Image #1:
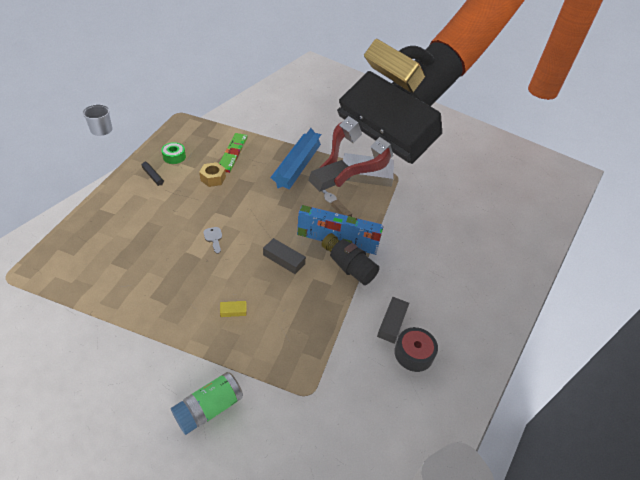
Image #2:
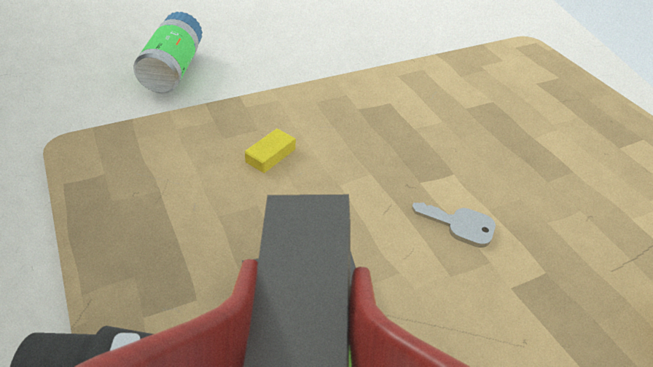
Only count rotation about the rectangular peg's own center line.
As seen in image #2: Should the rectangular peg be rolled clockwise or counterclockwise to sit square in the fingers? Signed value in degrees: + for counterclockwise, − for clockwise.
-7
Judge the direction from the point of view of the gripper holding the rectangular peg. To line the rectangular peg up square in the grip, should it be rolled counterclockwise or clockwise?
Clockwise
